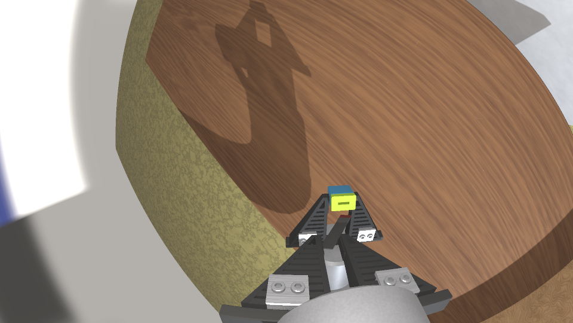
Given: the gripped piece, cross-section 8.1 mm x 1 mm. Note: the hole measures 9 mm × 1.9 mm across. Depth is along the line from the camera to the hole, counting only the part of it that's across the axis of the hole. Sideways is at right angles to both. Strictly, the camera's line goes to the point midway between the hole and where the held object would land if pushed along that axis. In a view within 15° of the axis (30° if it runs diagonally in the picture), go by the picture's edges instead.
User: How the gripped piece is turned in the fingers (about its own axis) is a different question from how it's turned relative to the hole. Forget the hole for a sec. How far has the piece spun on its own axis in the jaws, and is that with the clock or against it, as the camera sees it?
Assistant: 15 degrees against the clock

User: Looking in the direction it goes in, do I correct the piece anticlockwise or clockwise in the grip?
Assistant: clockwise

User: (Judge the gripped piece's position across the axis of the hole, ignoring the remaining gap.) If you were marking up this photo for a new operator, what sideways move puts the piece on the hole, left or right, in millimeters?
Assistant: Right, 2.2 mm

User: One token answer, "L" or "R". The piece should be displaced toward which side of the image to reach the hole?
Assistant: R

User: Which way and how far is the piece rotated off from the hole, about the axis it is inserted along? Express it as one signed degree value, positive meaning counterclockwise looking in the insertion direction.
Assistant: +10°

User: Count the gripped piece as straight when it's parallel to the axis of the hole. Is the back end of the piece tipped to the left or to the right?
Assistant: left
